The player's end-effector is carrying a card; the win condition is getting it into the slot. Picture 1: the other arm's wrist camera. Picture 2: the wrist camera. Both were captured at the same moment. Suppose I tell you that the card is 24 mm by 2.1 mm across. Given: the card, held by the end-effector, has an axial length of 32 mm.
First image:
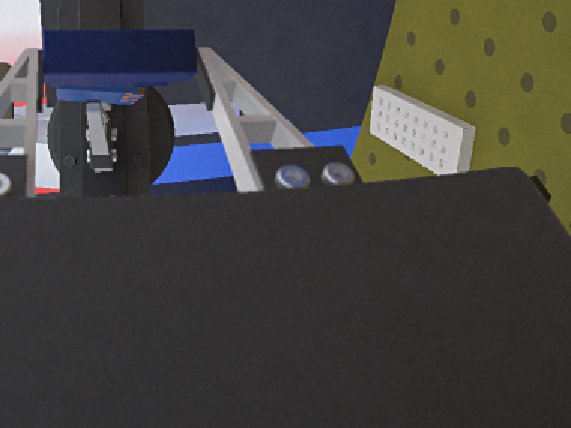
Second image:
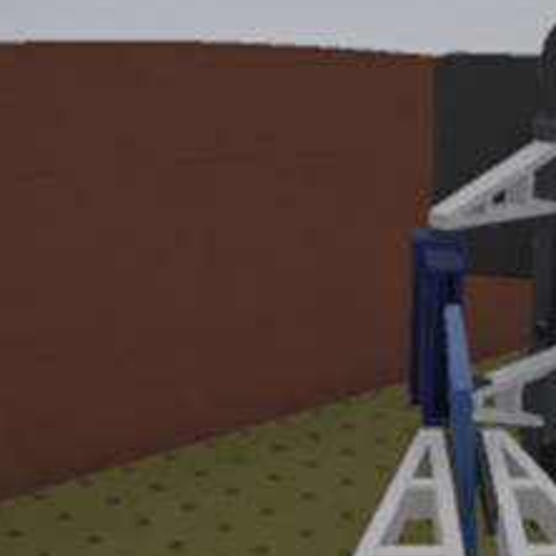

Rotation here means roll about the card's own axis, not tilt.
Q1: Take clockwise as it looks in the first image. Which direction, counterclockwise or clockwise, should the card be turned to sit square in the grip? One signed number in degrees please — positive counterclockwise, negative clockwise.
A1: +5
